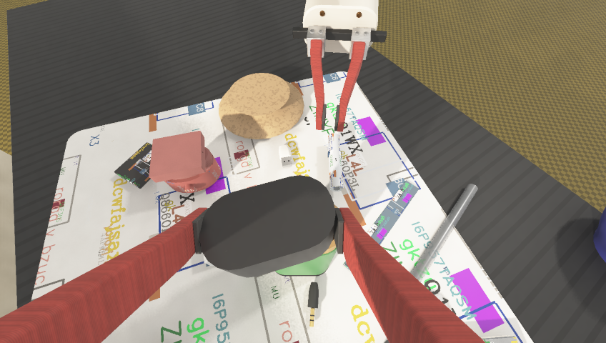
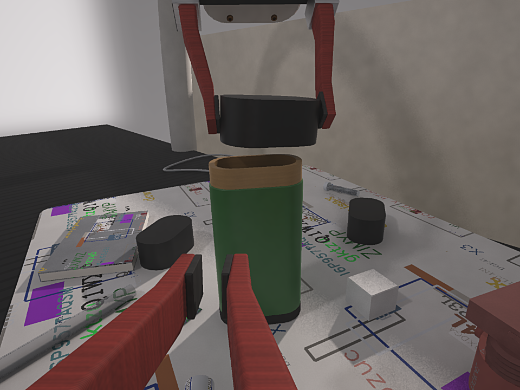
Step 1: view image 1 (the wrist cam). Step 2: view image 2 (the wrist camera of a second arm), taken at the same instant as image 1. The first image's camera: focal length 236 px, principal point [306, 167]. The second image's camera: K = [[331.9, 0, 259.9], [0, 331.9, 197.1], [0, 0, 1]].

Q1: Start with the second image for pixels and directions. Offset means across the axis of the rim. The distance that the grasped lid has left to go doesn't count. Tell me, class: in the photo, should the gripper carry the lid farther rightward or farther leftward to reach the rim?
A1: It should carry it farther leftward.
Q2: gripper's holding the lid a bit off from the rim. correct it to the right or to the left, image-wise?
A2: to the left
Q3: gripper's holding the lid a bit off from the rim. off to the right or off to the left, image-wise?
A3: to the right
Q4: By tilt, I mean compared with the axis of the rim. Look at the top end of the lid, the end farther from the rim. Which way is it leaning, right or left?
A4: Right
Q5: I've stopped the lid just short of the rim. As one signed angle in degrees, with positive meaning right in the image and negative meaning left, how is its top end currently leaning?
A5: 4°
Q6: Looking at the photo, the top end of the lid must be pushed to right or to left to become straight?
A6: left
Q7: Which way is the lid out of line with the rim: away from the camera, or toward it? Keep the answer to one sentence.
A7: It is out of line away from the camera.
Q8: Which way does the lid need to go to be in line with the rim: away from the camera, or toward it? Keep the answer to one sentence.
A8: It needs to go toward the camera.
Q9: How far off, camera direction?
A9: 10.1 mm too far from the camera.
